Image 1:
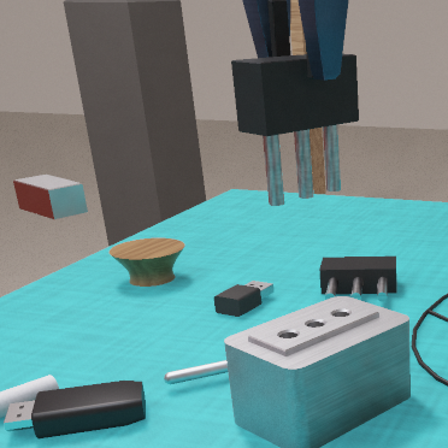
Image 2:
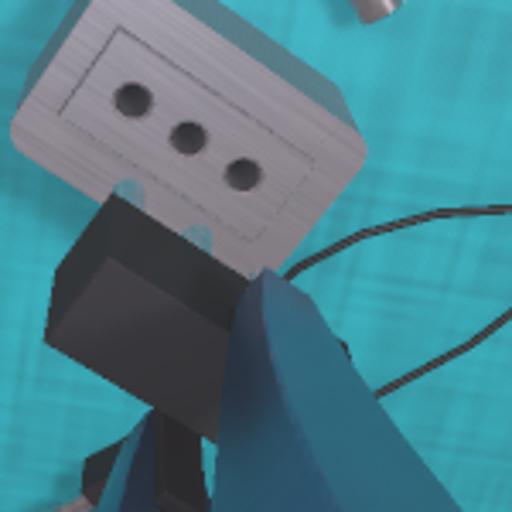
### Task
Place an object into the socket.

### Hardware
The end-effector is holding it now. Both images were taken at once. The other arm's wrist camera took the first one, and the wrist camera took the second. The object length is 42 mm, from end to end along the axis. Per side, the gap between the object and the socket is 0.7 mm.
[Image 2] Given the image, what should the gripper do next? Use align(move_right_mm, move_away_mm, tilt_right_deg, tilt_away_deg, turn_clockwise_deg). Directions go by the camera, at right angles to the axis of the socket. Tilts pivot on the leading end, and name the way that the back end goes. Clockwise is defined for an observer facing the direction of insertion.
align(0.0, 0.0, 0, 0, 0)
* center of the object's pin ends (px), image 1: (306, 196)
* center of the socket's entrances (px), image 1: (315, 323)
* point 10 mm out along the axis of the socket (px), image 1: (313, 295)
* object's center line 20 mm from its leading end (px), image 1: (301, 132)
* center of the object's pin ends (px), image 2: (197, 238)
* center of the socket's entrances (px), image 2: (188, 140)
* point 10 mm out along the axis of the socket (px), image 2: (190, 159)
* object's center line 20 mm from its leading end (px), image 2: (202, 300)
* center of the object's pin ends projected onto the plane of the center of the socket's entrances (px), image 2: (188, 140)
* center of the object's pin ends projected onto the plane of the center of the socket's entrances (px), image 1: (315, 323)
